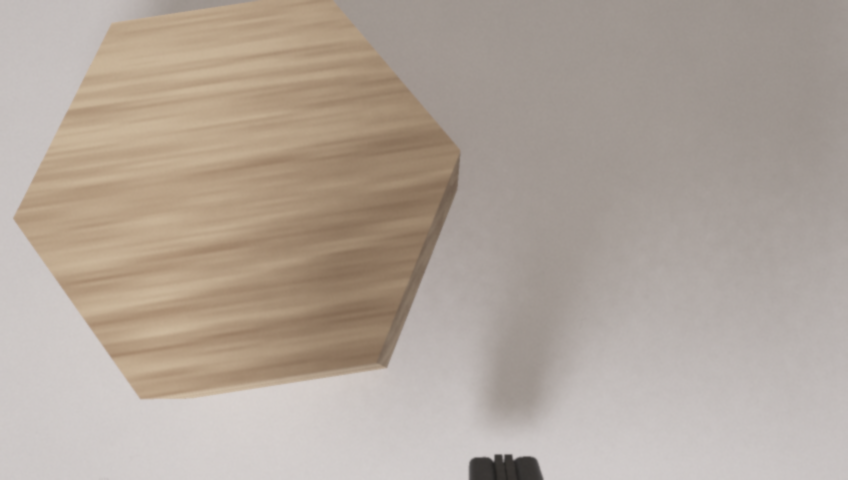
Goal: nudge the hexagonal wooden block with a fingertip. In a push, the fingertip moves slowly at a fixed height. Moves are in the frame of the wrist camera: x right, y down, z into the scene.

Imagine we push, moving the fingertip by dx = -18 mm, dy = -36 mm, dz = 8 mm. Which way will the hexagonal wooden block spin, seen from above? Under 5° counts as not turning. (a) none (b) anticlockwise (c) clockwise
b
